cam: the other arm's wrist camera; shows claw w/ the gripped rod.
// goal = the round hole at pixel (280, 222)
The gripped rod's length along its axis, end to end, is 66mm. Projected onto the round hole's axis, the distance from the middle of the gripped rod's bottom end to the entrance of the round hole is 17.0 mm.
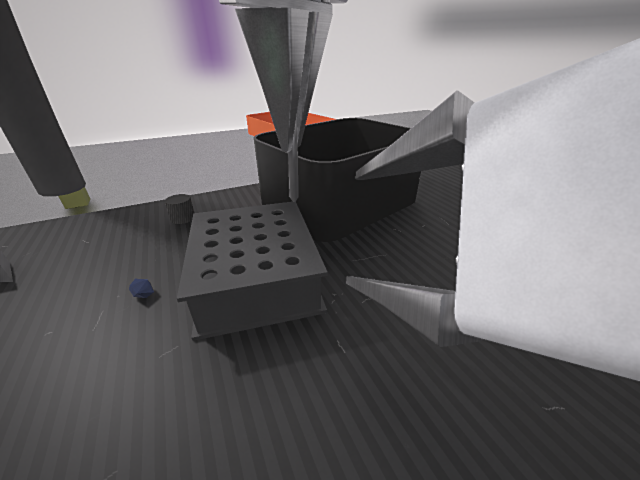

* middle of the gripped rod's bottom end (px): (294, 201)
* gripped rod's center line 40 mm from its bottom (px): (292, 146)
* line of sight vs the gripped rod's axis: 62°
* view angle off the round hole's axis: 61°
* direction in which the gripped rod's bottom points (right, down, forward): [-0.02, 0.82, 0.58]
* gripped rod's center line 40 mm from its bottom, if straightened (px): (291, 146)
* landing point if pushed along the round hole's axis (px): (295, 221)
